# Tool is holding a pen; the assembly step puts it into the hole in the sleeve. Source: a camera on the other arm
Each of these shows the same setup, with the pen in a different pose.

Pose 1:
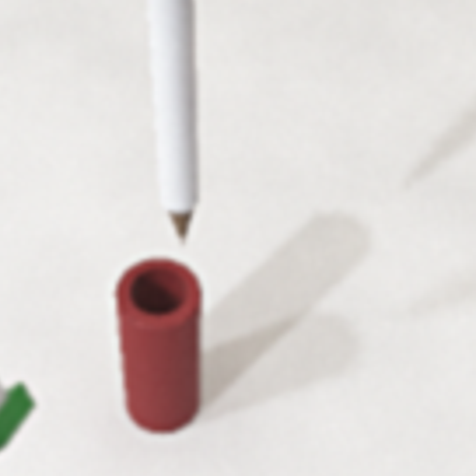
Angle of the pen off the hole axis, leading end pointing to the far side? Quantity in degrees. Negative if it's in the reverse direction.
-2
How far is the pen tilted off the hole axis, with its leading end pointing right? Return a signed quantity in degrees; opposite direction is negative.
+1
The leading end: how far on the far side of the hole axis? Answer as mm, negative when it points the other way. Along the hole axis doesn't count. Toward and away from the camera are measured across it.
+2
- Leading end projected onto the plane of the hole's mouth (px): [182, 281]
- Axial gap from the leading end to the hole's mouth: 13 mm

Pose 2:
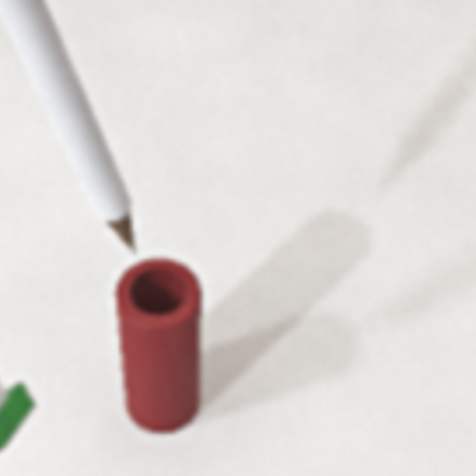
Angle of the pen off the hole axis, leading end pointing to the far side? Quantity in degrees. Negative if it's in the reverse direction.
-4
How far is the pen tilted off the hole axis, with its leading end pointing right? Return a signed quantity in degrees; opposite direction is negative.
+13
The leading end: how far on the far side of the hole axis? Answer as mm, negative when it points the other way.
-2
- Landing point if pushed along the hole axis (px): [138, 300]
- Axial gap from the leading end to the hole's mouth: 16 mm

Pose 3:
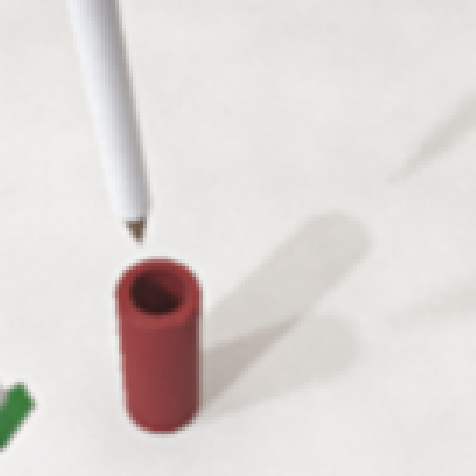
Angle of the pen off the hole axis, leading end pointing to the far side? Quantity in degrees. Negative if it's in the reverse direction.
+4
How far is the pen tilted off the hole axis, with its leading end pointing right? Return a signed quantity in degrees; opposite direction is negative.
+4
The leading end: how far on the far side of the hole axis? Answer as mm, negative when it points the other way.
-1
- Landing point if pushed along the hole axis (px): [143, 297]
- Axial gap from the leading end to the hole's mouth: 18 mm

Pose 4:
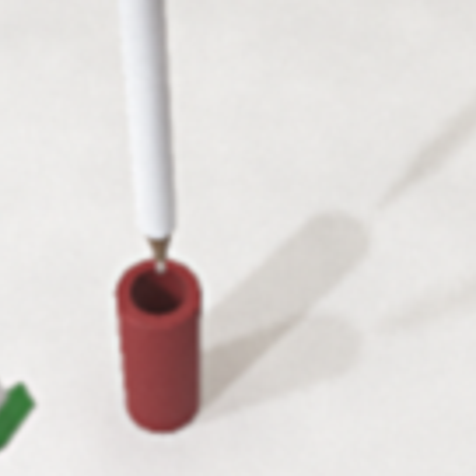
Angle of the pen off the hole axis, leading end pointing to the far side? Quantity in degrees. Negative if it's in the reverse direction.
-3
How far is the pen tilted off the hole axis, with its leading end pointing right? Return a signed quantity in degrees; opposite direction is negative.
+1
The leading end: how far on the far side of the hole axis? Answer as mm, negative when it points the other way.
-1
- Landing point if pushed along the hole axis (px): [162, 297]
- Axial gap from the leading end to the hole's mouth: 10 mm

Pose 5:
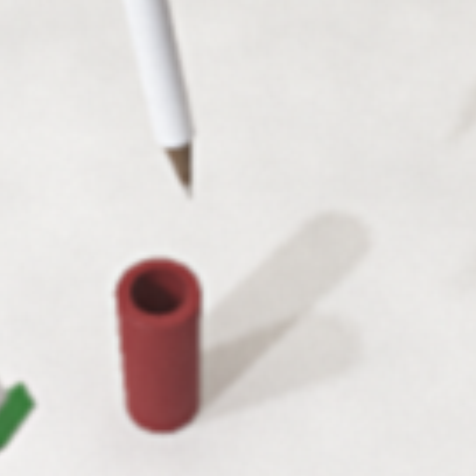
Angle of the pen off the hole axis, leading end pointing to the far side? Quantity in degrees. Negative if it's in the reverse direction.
-16
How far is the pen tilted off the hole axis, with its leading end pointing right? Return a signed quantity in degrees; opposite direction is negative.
+9
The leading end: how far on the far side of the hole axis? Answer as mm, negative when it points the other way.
+4
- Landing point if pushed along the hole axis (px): [189, 275]
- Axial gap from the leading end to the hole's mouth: 26 mm

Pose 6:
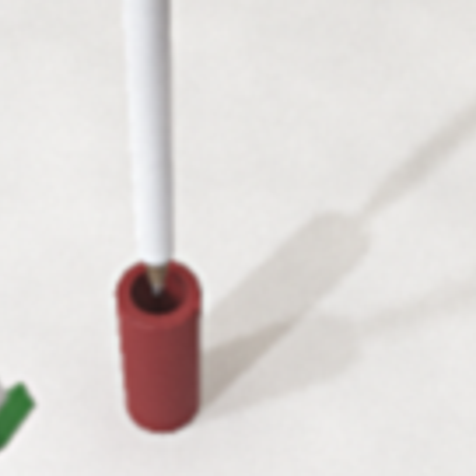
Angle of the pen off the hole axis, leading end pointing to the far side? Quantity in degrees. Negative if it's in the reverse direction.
0
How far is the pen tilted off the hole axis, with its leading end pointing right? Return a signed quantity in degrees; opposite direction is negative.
0
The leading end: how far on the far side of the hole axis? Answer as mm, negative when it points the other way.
0
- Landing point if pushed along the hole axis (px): [158, 291]
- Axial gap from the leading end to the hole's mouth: 0 mm

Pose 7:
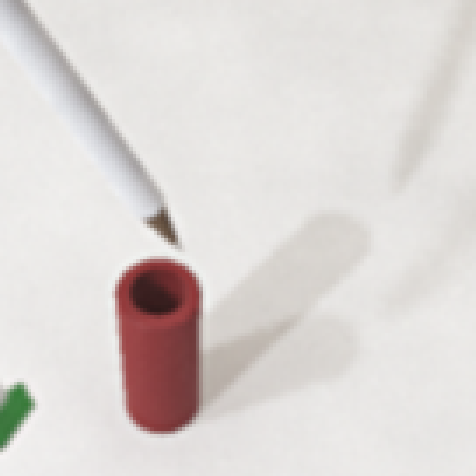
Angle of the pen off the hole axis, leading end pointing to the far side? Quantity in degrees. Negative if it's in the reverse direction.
-8
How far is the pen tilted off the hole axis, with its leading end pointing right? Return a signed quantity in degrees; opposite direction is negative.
+25
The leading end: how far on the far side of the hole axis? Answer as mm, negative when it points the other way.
+2
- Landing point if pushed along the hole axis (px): [182, 282]
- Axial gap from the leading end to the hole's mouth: 11 mm

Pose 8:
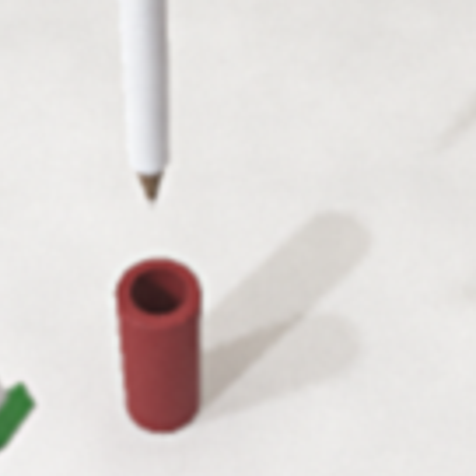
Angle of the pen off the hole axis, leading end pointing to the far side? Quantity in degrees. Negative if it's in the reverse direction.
0
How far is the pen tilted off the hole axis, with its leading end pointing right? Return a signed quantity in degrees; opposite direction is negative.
0
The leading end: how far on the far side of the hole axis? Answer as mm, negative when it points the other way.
0
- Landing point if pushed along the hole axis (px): [155, 292]
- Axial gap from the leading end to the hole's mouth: 28 mm
